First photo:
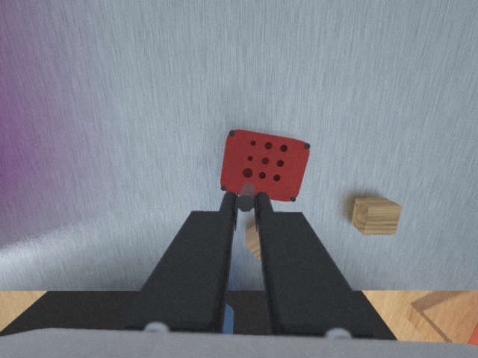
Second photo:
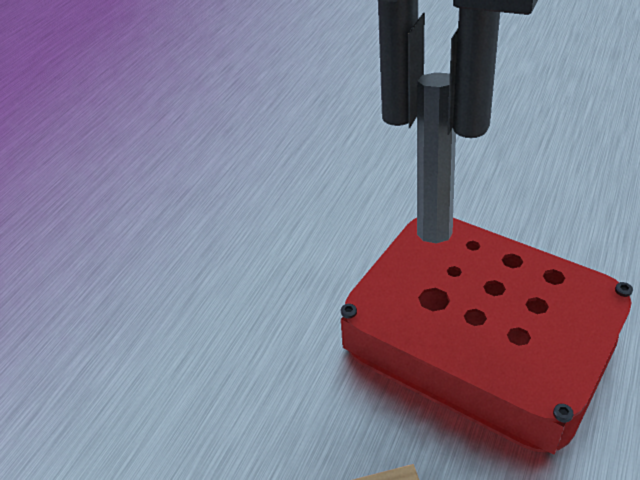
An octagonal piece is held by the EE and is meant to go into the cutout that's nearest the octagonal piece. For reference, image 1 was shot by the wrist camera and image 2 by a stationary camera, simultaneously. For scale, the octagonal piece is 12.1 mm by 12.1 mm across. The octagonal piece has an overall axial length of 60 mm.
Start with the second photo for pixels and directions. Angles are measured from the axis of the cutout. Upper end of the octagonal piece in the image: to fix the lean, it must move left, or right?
right
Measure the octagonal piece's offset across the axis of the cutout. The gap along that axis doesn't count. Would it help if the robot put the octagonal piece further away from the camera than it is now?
Yes
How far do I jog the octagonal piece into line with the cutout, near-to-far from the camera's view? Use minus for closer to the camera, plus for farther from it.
+5.4 mm
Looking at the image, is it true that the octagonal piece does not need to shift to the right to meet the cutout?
No
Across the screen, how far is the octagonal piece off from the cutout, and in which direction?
1.7 mm to the left
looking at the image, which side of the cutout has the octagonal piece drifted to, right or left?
left
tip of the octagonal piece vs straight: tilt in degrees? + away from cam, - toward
-10°
